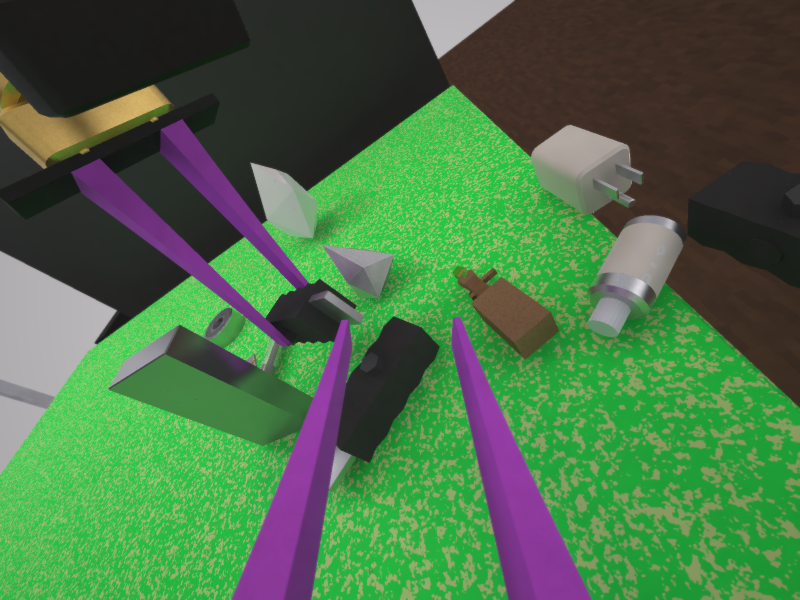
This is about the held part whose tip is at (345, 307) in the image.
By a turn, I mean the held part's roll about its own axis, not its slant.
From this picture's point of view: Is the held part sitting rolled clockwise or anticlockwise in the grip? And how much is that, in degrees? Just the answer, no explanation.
anticlockwise, 12.4°

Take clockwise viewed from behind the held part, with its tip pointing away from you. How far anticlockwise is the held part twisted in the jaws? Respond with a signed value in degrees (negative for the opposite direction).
-12.4

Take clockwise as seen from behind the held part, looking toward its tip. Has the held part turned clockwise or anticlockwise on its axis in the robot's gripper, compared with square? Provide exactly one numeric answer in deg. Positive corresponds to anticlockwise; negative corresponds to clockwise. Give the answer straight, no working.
-12.4

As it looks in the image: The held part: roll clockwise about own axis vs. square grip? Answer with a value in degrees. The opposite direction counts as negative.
-12.4
